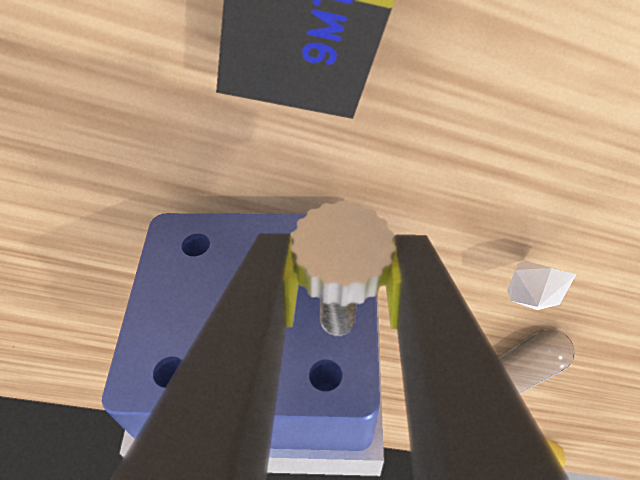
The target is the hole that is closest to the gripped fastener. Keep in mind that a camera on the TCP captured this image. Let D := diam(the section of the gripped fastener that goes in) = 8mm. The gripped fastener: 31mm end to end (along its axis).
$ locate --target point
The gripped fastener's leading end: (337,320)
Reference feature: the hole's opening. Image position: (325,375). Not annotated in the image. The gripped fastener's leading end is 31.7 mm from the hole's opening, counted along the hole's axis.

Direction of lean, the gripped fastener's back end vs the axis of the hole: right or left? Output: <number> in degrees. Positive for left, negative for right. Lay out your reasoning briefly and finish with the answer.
Tip at (337,320)
30 mm back along its center line: (342,245)
If it were straight, that would be at (337,244)
The difference has a component of 5.6 px right
At about 5.4 px/mm, that's 5.6 / 5.4 = 1.0 mm
Its back end leans asin(1.0 / 30) = 2° that way, so its tip points left
=> -2
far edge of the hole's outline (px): (325,359)
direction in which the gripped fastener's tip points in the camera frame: [-0.01, 0.59, 0.81]
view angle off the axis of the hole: 22°
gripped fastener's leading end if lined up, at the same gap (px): (323,321)
